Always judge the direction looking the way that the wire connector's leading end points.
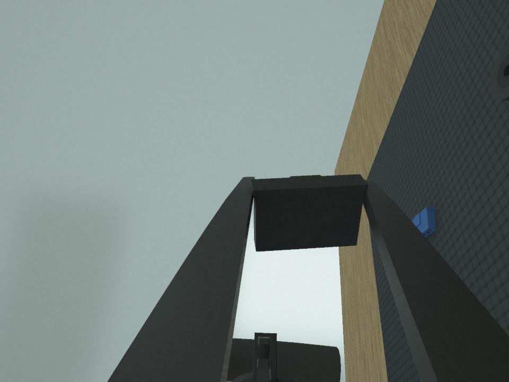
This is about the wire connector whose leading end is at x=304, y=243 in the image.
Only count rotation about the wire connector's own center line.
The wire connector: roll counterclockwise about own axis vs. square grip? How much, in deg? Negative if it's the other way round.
+10
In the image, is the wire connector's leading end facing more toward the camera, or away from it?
Away
